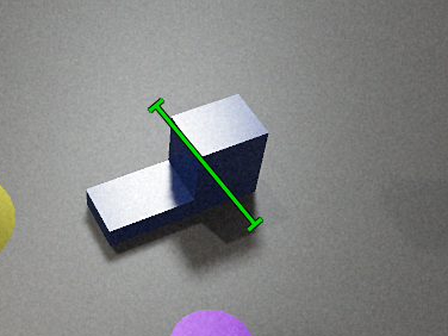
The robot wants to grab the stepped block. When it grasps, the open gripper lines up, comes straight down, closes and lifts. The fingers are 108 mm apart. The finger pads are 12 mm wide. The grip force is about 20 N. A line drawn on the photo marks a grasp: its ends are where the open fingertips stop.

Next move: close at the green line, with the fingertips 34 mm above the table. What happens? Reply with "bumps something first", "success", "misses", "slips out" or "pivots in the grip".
success
